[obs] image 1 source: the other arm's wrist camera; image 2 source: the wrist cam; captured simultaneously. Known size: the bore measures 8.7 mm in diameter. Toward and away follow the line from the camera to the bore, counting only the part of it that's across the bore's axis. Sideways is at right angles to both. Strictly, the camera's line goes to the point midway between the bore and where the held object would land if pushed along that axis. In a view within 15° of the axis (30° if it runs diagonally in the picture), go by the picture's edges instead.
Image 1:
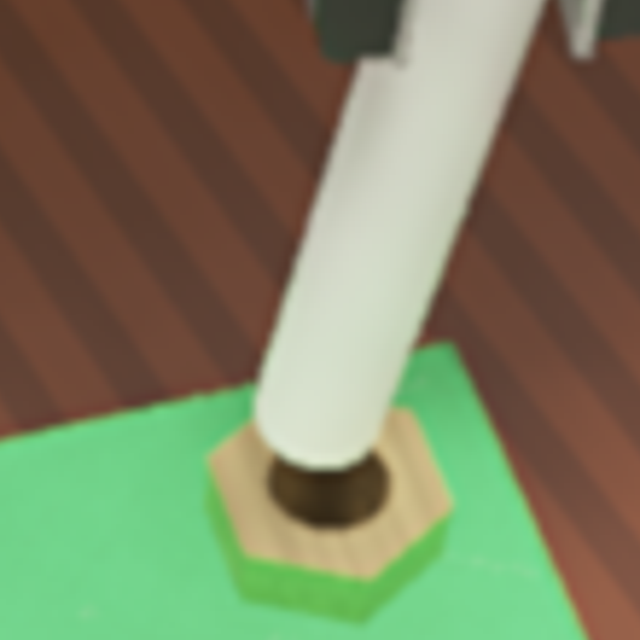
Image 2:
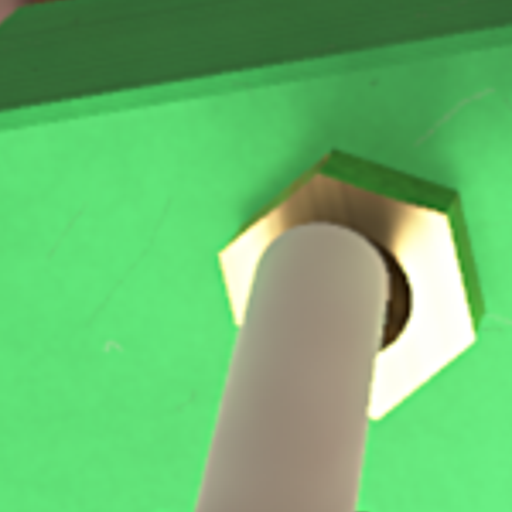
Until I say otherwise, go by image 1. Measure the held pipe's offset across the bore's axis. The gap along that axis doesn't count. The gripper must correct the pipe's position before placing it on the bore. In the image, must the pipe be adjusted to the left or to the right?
To the right
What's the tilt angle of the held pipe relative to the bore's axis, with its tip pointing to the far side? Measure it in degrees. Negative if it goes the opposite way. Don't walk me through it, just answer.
4
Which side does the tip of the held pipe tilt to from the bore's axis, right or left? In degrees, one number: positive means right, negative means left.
-8
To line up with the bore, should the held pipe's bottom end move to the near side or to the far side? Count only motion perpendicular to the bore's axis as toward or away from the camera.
Near side
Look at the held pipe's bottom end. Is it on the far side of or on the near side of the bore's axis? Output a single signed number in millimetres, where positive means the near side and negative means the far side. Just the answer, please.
-2
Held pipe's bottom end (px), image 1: (317, 412)
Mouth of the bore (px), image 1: (329, 481)
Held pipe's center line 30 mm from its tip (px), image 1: (423, 109)
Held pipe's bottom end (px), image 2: (319, 284)
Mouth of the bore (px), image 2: (347, 297)
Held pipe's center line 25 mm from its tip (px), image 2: (281, 483)
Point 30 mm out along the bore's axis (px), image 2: (241, 489)
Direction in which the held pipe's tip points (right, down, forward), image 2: [-0.12, -0.35, 0.93]
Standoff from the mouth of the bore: 4 mm
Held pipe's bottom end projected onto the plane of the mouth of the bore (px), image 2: (333, 261)
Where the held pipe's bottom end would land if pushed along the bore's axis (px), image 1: (312, 454)
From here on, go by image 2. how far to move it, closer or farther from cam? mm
farther, 2 mm
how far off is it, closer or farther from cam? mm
closer, 2 mm
